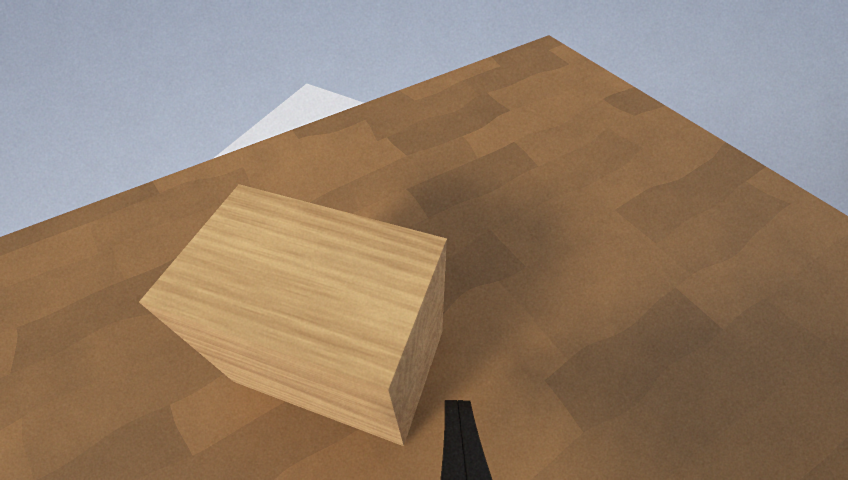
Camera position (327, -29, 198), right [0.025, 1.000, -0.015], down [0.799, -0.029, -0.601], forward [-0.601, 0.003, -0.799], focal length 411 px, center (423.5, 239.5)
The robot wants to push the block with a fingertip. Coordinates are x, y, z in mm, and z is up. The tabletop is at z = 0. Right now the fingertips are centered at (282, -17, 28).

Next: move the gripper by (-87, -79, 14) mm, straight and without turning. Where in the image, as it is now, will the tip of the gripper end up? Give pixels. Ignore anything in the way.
(285, 220)

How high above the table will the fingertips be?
42 mm

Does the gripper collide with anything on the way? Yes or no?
Yes

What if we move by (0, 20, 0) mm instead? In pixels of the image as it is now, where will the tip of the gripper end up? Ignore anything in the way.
(507, 405)

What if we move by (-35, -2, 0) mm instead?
(446, 324)

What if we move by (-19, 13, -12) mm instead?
(482, 368)

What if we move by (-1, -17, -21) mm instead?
(414, 419)
